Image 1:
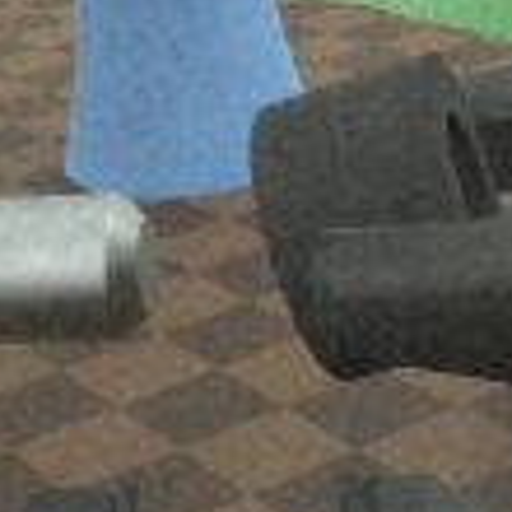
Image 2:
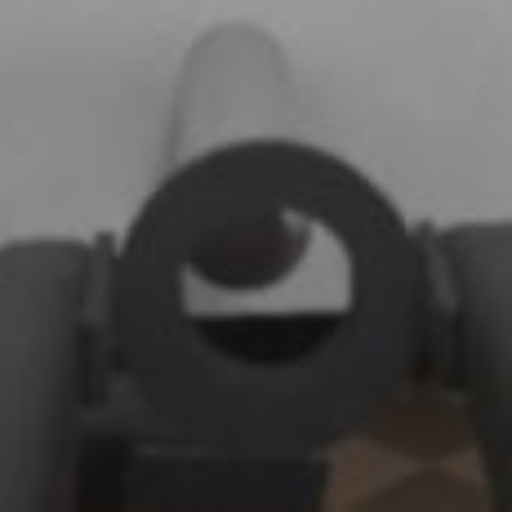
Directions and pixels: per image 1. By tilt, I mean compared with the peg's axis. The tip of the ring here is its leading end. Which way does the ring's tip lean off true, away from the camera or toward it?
Away
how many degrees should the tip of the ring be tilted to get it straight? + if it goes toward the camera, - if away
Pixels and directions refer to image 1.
+6.5°
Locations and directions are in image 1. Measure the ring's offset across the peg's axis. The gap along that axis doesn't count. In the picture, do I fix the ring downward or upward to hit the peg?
Fix it downward in the picture.
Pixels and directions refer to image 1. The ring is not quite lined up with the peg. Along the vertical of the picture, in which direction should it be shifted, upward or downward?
Downward
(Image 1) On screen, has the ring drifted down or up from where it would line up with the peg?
Up
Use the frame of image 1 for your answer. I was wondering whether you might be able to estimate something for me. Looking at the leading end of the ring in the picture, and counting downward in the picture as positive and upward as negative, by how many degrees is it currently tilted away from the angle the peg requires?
+13.9°
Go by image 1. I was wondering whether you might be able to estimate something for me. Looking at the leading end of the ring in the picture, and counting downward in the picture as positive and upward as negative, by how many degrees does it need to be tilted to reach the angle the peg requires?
-13.9°
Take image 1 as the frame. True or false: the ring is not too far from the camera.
False
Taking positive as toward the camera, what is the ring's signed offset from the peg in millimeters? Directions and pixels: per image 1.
-1 mm
